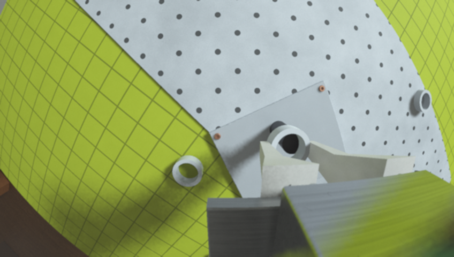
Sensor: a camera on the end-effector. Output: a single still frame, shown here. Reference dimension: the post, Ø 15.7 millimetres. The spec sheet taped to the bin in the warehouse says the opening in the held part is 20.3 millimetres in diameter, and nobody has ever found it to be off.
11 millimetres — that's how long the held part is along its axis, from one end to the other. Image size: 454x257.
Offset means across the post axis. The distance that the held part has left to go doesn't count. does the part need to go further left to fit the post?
no
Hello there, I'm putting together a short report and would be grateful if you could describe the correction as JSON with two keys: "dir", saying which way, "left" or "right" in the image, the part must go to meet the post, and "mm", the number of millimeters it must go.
{"dir": "right", "mm": 6.4}
